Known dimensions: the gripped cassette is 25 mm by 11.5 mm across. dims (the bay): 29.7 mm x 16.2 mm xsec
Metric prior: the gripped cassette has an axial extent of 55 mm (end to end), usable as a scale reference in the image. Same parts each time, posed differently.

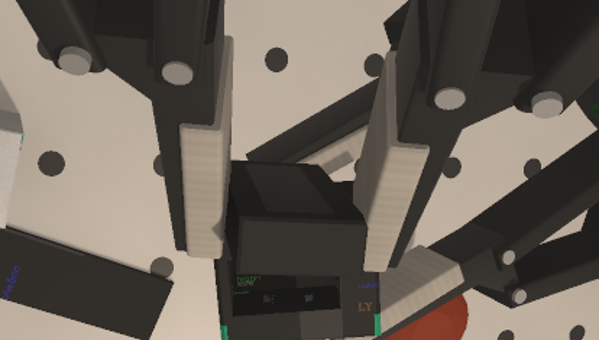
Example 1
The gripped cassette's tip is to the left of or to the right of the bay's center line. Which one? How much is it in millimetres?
2.9 mm left
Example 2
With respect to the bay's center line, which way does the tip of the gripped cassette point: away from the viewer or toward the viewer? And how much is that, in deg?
0°
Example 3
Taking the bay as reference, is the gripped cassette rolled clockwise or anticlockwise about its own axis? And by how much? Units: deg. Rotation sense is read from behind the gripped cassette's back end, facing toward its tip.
8° clockwise
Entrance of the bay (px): (284, 284)
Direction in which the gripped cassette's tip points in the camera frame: [-0.17, -0.29, 0.94]
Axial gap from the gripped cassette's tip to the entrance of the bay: 4.5 mm

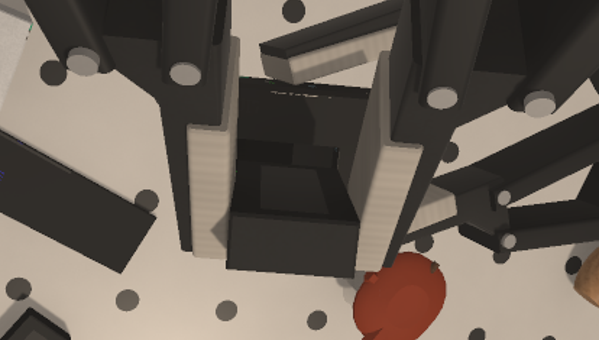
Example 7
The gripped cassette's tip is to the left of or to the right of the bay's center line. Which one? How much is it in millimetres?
1.4 mm right
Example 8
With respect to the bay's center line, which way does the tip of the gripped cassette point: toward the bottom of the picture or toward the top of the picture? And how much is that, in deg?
0°
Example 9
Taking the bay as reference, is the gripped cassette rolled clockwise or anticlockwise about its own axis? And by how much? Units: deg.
0°
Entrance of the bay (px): (280, 172)
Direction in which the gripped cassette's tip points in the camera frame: [-0.05, -0.27, 0.96]
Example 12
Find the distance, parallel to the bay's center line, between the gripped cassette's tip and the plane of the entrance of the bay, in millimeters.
Hard to tell when looking along the axis: about 0 to 21 mm. A side view would settle it.

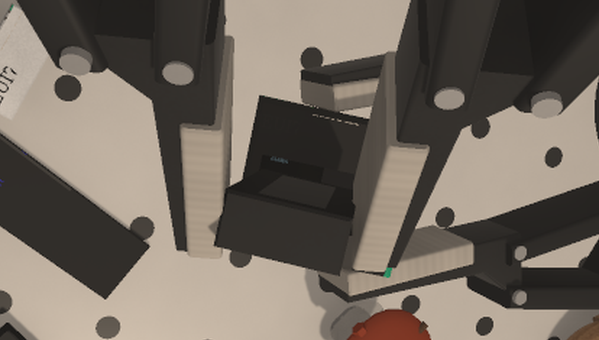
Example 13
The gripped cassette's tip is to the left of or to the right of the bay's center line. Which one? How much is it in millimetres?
1.8 mm left
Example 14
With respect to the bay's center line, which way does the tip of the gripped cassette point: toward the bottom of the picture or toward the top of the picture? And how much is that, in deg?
2° down
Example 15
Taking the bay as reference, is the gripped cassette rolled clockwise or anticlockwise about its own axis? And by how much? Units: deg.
0°
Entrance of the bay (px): (311, 196)
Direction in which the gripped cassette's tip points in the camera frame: [0.08, -0.15, 0.99]
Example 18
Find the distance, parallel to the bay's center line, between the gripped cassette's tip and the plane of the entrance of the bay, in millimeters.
Hard to tell when looking along the axis: about 0 to 18 mm. A side view would settle it.

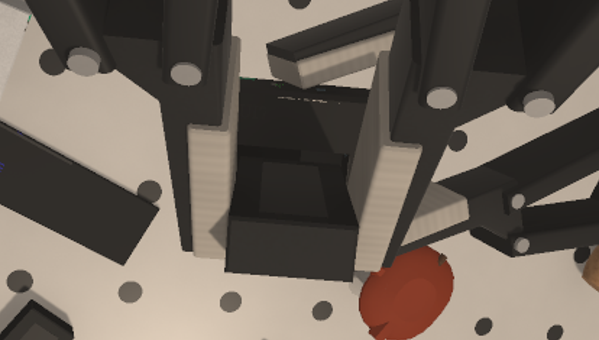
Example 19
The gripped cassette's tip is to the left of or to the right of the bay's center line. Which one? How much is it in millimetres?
0.0 mm
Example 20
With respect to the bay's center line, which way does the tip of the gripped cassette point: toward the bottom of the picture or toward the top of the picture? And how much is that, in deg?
0°
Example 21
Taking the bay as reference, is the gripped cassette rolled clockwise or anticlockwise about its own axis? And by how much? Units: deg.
0°
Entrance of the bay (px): (288, 180)
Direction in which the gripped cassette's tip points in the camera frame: [-0.03, -0.30, 0.95]
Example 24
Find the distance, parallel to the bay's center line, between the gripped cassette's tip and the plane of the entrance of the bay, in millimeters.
Hard to tell when looking along the axis: about 0 to 13 mm. A side view would settle it.

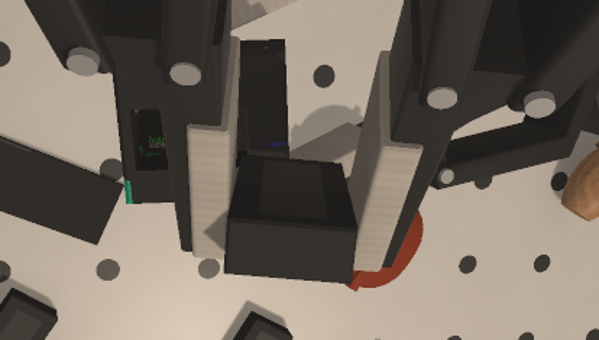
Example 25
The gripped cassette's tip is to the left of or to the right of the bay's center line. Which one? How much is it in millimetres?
25.9 mm right
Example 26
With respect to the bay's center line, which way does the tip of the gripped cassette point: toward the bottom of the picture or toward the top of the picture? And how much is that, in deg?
1° down
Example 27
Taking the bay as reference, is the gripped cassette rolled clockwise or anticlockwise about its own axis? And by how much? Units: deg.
7° clockwise
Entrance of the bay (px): (190, 138)
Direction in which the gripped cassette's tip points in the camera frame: [-0.02, -0.32, 0.95]
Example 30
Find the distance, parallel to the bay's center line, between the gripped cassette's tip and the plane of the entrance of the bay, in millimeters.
Hard to tell when looking along the axis: about 0 to 22 mm. A side view would settle it.

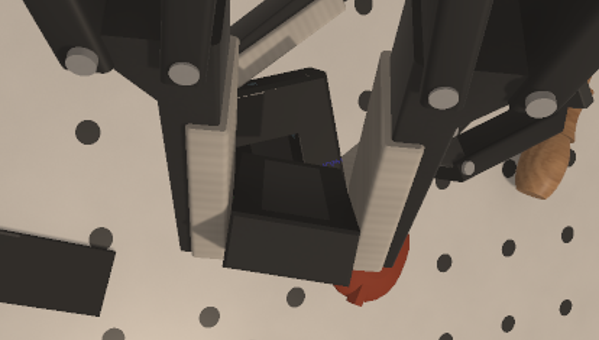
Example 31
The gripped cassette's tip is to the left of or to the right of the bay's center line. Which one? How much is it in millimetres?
6.8 mm right
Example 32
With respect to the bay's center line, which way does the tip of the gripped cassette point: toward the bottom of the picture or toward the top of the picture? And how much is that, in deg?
2° up
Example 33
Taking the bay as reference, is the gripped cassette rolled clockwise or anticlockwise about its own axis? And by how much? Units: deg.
21° clockwise
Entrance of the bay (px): (251, 174)
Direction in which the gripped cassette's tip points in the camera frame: [-0.03, -0.30, 0.95]
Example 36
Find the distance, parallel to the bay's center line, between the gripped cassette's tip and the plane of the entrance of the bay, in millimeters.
Hard to tell when looking along the axis: about 6 to 29 mm. A side view would settle it.

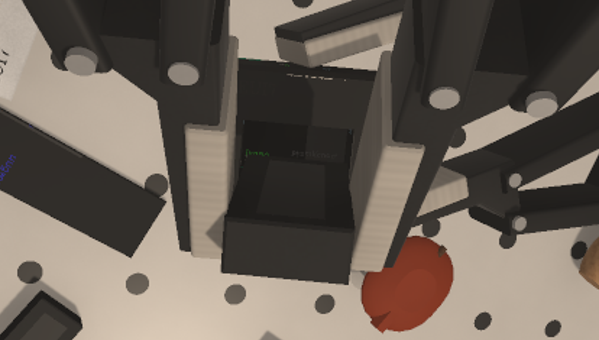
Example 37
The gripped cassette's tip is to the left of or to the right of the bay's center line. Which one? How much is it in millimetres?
0.4 mm left
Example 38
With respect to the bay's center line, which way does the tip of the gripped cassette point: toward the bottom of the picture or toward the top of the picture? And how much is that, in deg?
2° up
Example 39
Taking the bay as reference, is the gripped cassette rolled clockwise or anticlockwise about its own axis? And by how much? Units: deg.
0°
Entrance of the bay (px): (295, 154)
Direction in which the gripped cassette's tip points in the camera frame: [0.02, -0.32, 0.95]
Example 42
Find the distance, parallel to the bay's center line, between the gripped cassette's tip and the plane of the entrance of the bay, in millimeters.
Hard to tell when looking along the axis: about 2 to 26 mm. A side view would settle it.

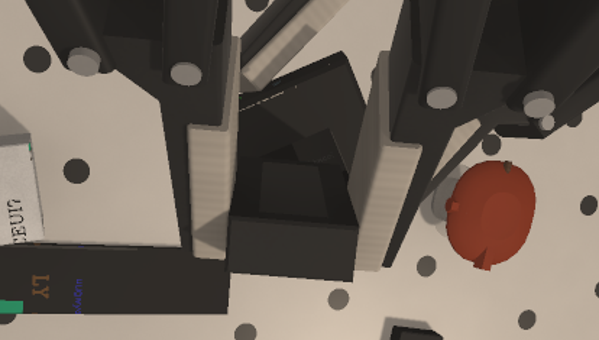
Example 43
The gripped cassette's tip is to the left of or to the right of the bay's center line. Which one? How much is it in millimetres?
0.1 mm right
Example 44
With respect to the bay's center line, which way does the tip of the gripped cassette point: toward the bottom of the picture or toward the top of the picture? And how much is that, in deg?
0°
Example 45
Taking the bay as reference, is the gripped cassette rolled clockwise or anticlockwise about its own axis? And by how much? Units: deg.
28° clockwise
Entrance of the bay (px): (287, 178)
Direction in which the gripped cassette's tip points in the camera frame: [-0.03, -0.30, 0.95]
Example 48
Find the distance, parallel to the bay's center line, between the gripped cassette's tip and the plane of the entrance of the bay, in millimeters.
Hard to tell when looking along the axis: about 0 to 15 mm. A side view would settle it.
